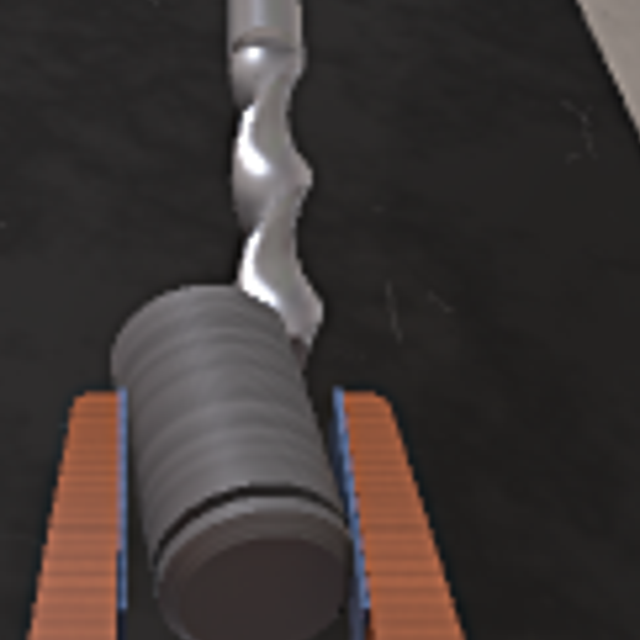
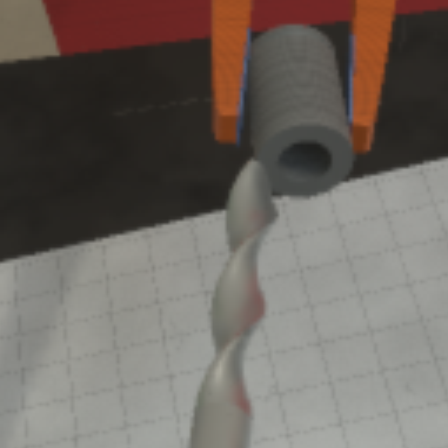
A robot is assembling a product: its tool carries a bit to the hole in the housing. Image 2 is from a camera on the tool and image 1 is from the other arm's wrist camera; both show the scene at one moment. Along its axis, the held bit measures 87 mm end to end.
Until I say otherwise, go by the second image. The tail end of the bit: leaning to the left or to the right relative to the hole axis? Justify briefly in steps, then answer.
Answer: Leading end at (257, 178)
50 mm back along its center line: (221, 430)
If it were straight, that would be at (287, 434)
The difference has a component of 64.5 px to the left
At about 7.7 px/mm, that's 64.5 / 7.7 = 8.4 mm
Its tail end leans asin(8.4 / 50) = 10° that way, so its leading end points to the right
Answer: left
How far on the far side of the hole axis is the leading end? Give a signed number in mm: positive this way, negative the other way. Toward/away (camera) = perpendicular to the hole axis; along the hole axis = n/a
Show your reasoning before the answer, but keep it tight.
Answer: The second image: leading end at (257, 178), hole at (304, 162)
The first image: leading end at (281, 369), hole at (200, 355)
Let g be the gap along the axis, d the offset away from the second image's camera, and s the offset to the right in the second image
s ≈ -7.5 mm
In the second image it looks 1.3 mm out along the axis: 0.67 g + 0.74 d + 0.02 s = 1.3
In the first image it looks -2.8 mm out along the axis: 0.67 g - 0.68 d + 0.28 s = -2.8
Solving: g = 0.5 mm, d = 1.5 mm
Answer: 1.5
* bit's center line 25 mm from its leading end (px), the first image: (273, 192)
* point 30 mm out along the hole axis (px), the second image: (326, 304)
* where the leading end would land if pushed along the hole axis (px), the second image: (257, 176)
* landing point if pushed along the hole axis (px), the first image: (283, 373)
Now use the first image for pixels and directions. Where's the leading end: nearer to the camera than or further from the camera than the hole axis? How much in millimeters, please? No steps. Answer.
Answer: 4.4 mm further
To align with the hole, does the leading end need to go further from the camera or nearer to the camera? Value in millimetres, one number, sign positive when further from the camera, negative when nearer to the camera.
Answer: -4.4
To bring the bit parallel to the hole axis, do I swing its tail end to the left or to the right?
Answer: left
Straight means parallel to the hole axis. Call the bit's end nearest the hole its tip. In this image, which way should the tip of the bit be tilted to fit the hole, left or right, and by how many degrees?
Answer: Right, 10 degrees
